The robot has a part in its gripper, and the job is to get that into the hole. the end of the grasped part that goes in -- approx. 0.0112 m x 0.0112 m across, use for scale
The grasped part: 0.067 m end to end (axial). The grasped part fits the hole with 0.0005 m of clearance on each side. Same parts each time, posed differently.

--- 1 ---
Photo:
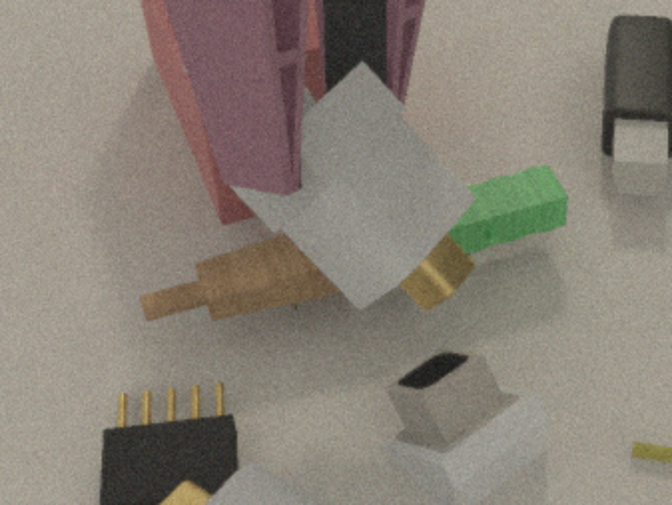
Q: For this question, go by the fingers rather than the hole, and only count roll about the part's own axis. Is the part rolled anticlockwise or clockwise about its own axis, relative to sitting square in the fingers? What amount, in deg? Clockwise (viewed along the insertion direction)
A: Clockwise, 16°

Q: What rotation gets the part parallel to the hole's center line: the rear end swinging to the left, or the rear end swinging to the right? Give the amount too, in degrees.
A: Right, 18°

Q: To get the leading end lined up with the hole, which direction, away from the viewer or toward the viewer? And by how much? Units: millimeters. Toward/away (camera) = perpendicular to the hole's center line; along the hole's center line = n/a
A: Toward, 2.0 mm

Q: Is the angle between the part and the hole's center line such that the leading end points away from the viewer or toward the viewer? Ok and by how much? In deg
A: Toward, 7°
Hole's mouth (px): (433, 370)
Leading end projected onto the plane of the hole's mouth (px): (477, 344)
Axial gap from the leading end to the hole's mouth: 13.2 mm

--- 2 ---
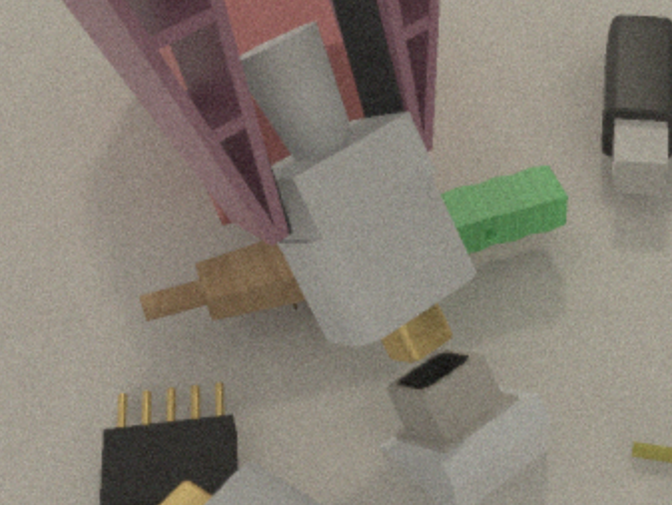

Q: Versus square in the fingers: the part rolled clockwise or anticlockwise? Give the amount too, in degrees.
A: 0°

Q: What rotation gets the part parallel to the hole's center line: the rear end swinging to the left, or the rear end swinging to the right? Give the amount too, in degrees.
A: 0°

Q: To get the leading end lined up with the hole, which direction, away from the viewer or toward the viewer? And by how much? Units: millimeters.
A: 0.0 mm

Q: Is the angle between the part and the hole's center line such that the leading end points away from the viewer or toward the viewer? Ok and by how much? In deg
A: 0°
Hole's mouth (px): (433, 370)
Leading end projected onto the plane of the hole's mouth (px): (433, 370)
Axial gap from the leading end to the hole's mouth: 5.3 mm

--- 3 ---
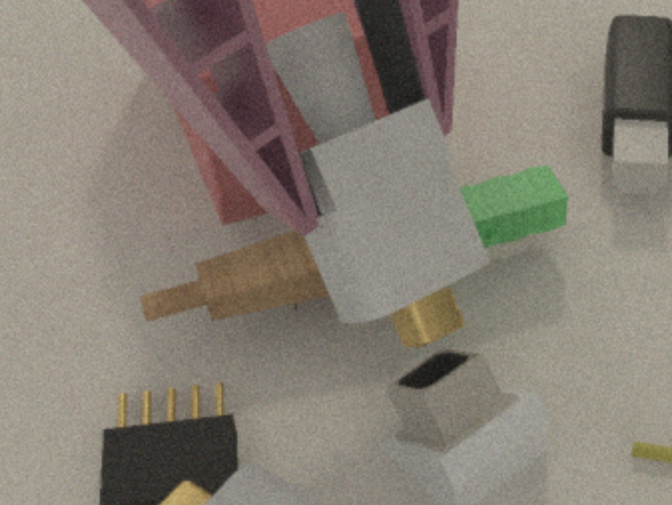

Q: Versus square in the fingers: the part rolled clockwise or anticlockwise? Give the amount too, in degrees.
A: Anticlockwise, 1°

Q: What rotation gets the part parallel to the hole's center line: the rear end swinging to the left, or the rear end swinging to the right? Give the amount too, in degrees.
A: Left, 3°

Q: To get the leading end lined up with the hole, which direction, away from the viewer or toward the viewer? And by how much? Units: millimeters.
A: Toward, 4.7 mm

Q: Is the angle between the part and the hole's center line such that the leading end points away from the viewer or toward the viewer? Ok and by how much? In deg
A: Toward, 8°
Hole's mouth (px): (433, 370)
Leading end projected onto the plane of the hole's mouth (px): (444, 356)
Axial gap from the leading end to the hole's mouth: 4.8 mm
